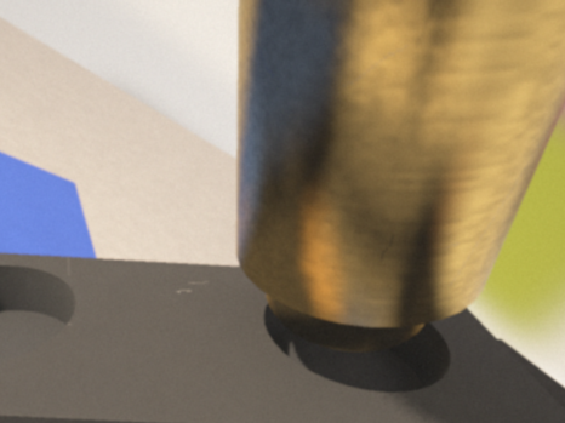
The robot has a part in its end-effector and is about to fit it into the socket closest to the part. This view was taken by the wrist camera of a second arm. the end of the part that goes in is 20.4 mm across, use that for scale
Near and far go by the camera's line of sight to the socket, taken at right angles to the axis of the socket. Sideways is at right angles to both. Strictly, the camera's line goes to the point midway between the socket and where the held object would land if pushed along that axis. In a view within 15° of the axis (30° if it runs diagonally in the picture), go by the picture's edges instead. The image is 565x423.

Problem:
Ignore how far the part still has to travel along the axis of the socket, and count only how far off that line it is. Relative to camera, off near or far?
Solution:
Far
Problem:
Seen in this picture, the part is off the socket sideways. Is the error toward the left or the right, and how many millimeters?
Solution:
Toward the left, 2.3 mm
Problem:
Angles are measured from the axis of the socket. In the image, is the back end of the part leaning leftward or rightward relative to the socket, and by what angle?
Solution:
Leftward, 3°
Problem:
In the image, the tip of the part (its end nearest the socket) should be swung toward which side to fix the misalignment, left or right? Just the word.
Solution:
left
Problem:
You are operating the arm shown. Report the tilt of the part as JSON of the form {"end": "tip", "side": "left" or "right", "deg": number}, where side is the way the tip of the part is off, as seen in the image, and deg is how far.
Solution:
{"end": "tip", "side": "right", "deg": 3}
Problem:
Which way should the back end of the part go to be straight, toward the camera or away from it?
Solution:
Away from the camera, by 9°.
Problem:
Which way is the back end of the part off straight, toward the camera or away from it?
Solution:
Toward the camera, by 9°.
